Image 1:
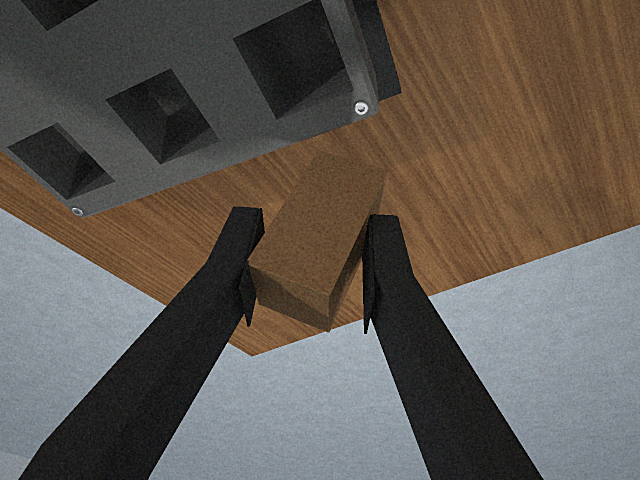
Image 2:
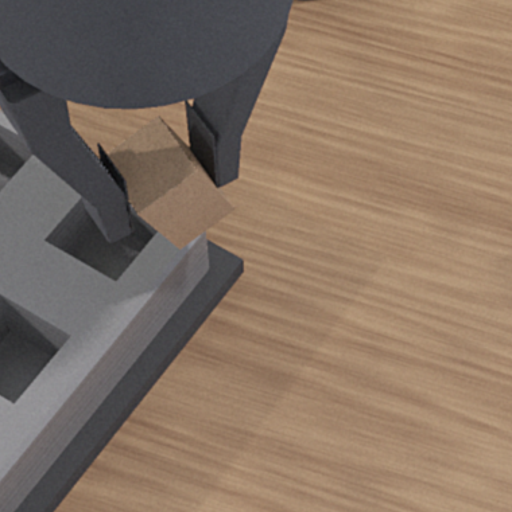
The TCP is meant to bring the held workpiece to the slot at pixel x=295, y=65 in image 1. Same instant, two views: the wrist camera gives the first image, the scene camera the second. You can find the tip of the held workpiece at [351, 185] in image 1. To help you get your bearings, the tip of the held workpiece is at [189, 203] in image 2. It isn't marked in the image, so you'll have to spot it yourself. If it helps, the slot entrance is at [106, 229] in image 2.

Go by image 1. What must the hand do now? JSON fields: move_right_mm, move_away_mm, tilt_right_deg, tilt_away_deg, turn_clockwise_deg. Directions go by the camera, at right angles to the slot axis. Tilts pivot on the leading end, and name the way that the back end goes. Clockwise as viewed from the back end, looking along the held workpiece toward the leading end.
{"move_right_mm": -21.0, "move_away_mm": -22.0, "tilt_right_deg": 19, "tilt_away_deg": -10, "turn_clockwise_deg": -25}
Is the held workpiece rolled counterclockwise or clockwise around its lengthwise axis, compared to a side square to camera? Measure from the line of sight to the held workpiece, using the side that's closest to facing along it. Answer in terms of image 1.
counterclockwise
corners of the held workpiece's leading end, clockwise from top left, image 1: [318, 149], [389, 169], [380, 217], [319, 198]
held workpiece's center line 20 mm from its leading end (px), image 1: [325, 233]
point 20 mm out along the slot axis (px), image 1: [288, 94]
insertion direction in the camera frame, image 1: [0.06, -0.72, 0.69]
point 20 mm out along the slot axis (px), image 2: [100, 194]
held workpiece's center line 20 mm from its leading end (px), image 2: [170, 185]
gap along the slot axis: 29.2 mm
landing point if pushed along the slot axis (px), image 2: [195, 253]
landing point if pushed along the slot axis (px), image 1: [351, 135]
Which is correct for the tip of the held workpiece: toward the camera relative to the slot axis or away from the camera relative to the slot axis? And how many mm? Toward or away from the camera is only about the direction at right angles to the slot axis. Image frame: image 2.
toward, 14.1 mm
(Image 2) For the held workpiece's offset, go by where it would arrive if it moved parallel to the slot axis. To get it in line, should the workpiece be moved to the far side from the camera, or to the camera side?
To the far side from the camera, 14.1 mm.
